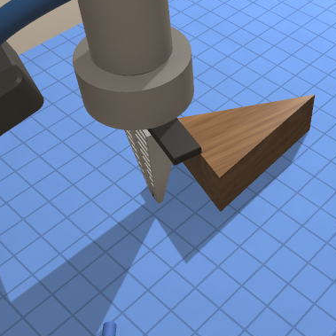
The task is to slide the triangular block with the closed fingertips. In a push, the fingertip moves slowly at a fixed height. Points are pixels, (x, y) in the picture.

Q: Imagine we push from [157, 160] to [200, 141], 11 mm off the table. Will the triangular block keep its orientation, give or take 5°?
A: No
